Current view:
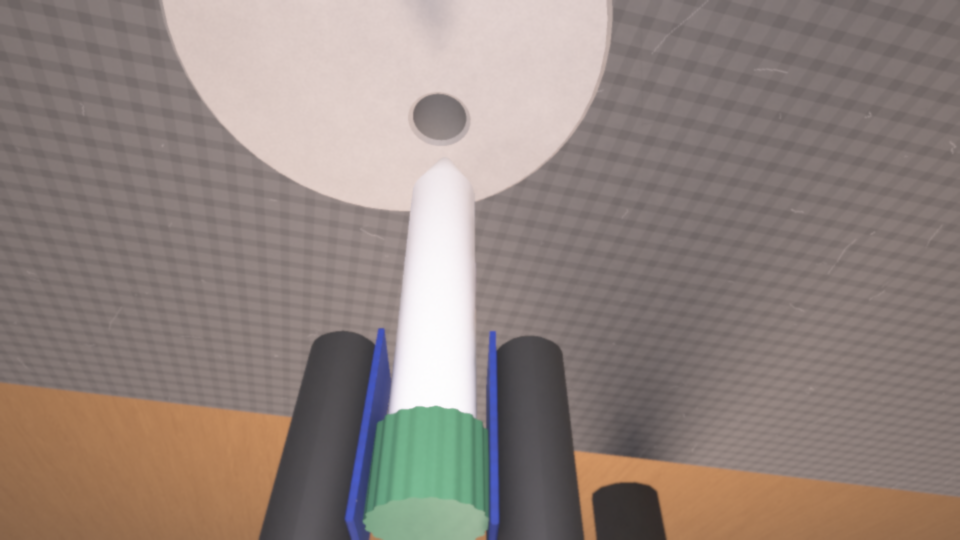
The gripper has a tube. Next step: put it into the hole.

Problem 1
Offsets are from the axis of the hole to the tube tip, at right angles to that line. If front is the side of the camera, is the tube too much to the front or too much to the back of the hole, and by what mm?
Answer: Too much to the front, 2.7 mm.
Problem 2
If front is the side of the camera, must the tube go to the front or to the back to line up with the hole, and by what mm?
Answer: To the back, 2.7 mm.
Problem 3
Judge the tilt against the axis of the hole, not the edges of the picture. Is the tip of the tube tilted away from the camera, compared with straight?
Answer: Yes
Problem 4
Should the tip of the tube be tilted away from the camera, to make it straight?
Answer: No
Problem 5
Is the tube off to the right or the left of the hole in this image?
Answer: The right
